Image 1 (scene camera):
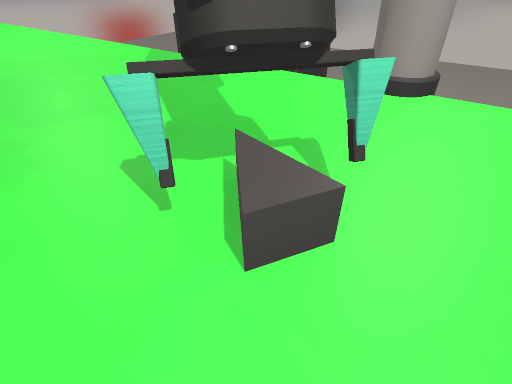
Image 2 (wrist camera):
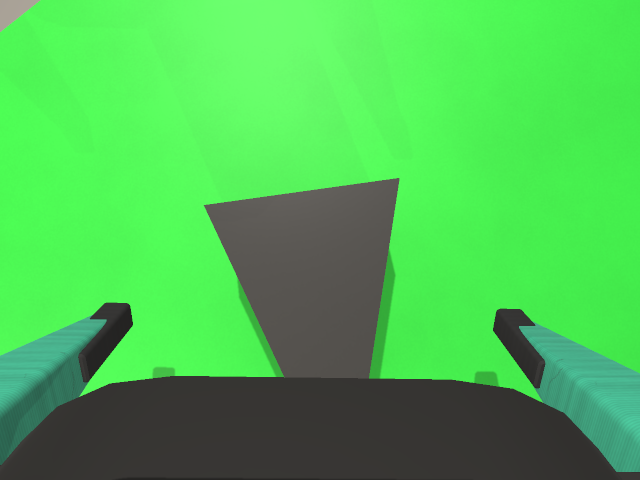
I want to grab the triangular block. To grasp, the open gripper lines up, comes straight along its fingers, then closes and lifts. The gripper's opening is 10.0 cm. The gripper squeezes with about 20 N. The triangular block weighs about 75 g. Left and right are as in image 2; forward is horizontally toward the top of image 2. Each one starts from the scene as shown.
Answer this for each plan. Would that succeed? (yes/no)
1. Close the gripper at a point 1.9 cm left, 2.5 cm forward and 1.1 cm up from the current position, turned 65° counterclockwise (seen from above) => no
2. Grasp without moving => yes
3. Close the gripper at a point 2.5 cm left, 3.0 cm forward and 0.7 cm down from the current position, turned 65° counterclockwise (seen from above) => no
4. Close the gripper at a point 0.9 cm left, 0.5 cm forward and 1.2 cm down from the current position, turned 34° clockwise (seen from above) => yes
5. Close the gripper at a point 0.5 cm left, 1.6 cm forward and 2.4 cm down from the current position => yes
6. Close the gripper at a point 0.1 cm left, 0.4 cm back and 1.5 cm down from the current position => yes
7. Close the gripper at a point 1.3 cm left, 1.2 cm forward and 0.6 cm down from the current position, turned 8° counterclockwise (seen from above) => yes
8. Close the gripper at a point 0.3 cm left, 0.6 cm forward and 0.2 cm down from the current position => yes
